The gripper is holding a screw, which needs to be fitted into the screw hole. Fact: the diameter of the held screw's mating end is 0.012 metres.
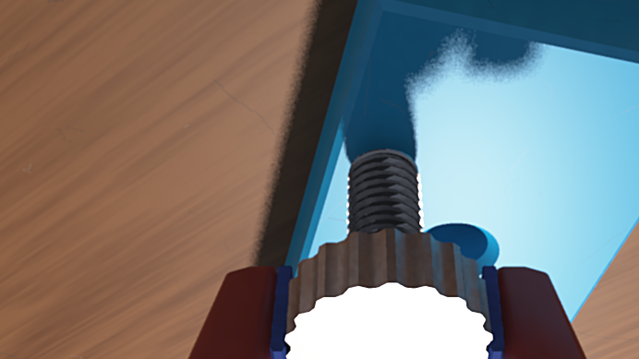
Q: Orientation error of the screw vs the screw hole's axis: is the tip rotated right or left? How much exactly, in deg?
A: Left, 1 degree
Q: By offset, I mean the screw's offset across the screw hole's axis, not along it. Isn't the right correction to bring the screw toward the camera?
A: No
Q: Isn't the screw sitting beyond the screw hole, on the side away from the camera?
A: No
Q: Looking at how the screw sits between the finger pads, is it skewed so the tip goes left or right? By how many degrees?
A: Left, 1 degree
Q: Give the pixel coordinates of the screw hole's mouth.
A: [454, 253]
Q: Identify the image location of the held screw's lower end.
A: [383, 172]
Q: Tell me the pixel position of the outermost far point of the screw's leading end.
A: [385, 196]
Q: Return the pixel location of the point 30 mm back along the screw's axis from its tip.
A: [387, 321]
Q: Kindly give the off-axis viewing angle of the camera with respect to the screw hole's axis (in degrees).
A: 50 degrees
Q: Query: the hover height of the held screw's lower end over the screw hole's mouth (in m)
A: 0.002 m
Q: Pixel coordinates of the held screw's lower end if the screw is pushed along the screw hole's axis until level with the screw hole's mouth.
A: [383, 163]
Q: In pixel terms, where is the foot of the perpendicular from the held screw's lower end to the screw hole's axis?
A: [454, 261]
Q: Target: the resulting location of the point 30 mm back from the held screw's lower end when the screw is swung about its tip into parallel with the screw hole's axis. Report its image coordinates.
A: [382, 321]
